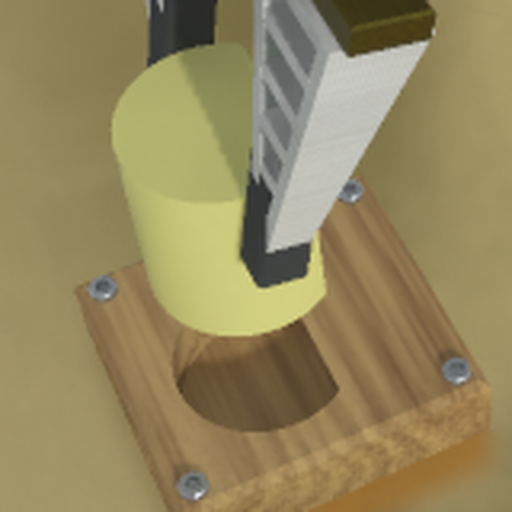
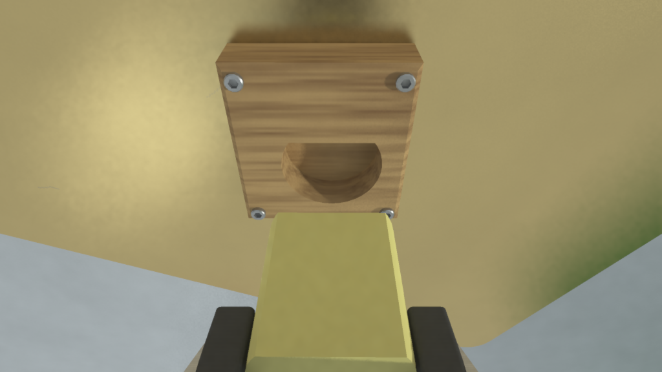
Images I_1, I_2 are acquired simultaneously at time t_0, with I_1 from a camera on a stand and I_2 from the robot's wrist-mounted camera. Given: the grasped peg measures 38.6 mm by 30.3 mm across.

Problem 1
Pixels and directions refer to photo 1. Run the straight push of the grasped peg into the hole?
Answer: Yes. It's lined up and straight, so guide it straight in.

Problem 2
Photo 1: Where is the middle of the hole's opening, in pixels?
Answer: (262, 354)

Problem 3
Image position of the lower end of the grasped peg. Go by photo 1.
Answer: (244, 256)

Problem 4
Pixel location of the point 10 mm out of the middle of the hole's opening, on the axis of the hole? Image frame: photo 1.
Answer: (257, 328)

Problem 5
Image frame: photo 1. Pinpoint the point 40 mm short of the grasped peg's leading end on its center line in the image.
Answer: (219, 127)

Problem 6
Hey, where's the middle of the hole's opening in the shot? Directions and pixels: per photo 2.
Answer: (331, 167)

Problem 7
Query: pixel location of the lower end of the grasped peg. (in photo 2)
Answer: (331, 237)

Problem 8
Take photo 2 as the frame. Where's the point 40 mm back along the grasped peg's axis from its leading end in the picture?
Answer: (330, 369)

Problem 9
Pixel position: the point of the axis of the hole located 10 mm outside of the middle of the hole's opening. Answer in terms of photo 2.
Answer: (331, 183)

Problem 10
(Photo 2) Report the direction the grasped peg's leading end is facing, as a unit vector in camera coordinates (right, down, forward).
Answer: [0.01, -0.66, 0.75]

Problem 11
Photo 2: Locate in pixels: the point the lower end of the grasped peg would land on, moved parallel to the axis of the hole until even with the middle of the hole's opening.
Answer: (331, 167)

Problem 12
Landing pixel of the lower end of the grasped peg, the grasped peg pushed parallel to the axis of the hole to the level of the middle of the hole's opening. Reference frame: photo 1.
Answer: (262, 354)
